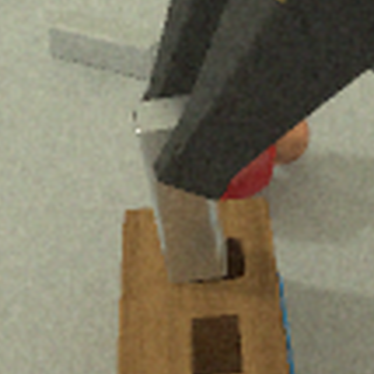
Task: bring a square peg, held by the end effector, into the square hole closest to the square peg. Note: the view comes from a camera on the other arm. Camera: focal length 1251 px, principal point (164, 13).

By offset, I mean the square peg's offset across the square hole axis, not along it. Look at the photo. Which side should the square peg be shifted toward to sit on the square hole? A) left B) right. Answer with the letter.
B
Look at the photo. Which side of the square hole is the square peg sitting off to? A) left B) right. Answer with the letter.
A
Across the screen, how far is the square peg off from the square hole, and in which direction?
3 mm to the left
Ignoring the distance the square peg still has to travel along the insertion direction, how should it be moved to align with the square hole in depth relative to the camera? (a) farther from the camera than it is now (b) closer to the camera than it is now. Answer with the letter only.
a
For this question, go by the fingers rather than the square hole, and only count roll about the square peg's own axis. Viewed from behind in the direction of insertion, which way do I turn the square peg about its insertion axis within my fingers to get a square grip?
Anticlockwise
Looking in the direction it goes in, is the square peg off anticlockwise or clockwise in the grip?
clockwise
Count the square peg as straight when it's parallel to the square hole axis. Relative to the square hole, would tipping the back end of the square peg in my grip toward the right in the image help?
Yes
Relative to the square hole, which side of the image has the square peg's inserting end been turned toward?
Right
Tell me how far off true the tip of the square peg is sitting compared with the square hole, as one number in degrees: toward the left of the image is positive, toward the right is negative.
-4°
